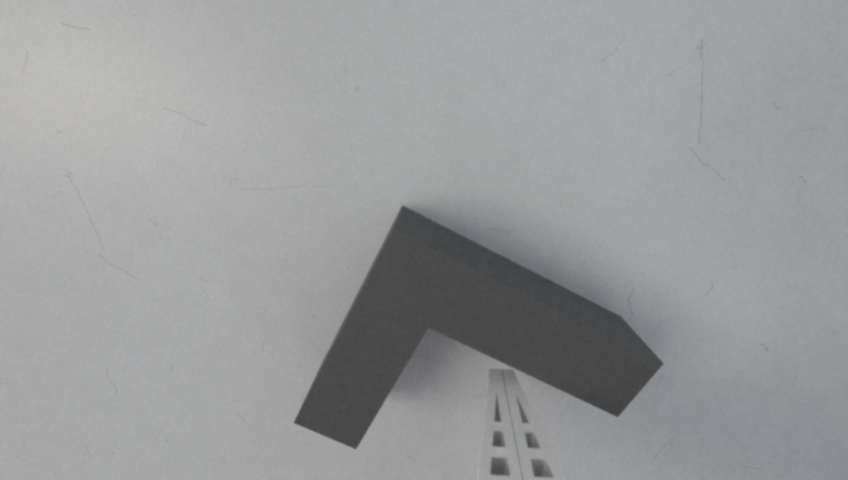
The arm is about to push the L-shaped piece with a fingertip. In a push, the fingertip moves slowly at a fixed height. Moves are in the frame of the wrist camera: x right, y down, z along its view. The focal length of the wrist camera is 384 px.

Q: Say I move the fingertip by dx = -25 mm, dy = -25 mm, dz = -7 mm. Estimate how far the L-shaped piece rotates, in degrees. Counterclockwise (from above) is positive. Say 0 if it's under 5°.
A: 0

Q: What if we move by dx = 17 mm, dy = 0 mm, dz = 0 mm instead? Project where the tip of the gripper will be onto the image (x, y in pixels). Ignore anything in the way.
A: [555, 379]
